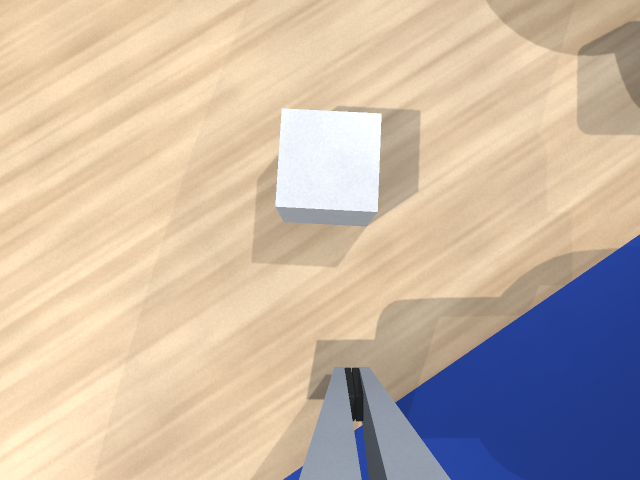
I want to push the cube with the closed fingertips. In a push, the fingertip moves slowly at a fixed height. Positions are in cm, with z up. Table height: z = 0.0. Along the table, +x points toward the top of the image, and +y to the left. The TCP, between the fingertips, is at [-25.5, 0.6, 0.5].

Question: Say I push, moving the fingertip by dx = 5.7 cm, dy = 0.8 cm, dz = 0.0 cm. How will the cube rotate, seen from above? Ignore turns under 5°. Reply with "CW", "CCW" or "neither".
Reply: neither

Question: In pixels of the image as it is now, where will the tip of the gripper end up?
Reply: [328, 208]

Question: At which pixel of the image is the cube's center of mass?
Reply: [328, 172]
